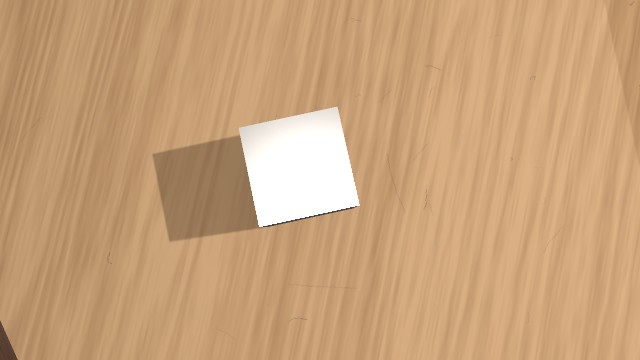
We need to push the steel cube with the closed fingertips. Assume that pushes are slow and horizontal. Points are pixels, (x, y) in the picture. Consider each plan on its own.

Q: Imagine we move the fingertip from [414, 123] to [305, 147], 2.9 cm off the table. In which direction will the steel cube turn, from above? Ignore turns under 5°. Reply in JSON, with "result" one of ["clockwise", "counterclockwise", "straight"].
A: {"result": "counterclockwise"}

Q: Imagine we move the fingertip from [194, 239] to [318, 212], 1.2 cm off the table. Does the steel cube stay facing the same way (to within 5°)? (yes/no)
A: no

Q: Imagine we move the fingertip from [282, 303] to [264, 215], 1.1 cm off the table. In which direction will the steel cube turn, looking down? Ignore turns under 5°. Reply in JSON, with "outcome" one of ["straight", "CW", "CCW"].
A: {"outcome": "CW"}

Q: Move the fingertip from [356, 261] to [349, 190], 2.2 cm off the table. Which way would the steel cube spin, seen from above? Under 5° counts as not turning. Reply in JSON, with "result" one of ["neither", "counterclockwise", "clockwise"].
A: {"result": "counterclockwise"}
